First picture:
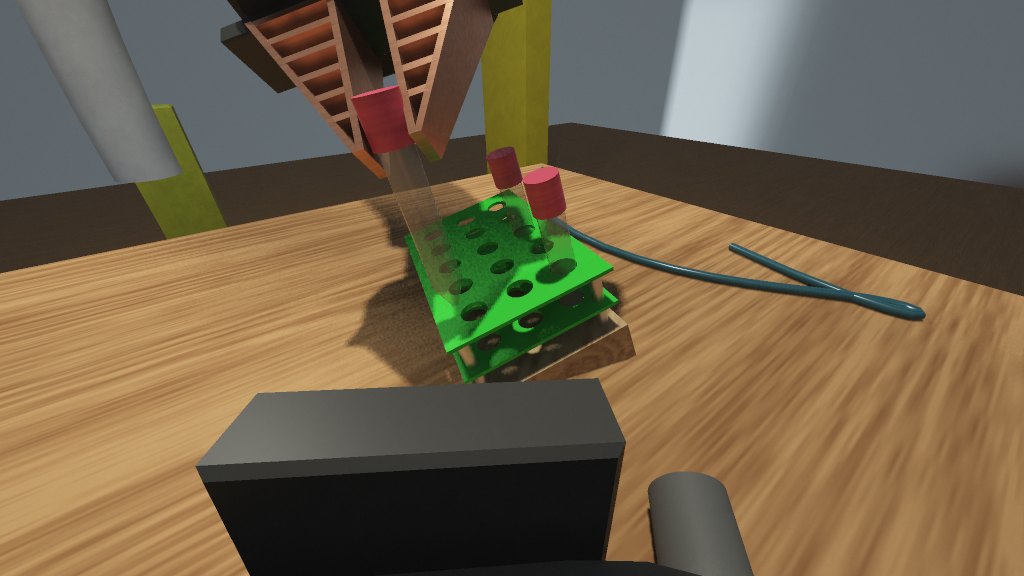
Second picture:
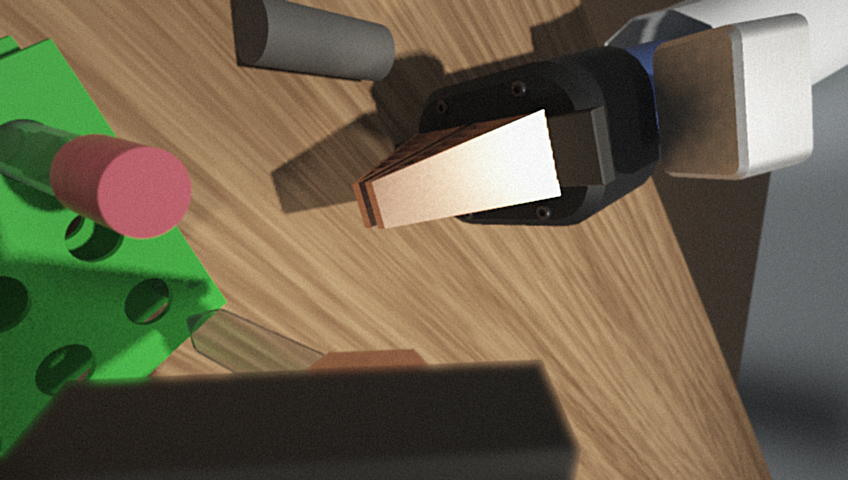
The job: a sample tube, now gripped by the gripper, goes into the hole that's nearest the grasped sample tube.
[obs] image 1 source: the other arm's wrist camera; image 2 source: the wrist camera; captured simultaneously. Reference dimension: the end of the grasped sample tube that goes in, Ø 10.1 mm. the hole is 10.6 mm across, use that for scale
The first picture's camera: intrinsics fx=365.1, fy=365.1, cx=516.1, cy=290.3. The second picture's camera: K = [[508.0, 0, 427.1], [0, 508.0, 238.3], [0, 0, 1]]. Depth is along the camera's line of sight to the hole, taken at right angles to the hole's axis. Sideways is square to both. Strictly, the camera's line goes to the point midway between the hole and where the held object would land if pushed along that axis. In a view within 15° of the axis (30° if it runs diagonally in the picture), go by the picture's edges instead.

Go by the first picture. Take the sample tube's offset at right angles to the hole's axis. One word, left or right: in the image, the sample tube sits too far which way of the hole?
left
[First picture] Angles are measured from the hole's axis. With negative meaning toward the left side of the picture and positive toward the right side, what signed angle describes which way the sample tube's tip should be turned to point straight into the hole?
+5.3°
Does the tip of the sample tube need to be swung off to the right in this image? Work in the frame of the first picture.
Yes.
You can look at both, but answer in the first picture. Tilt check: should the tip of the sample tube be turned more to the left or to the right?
right
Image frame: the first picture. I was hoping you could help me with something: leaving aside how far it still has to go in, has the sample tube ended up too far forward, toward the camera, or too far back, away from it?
forward
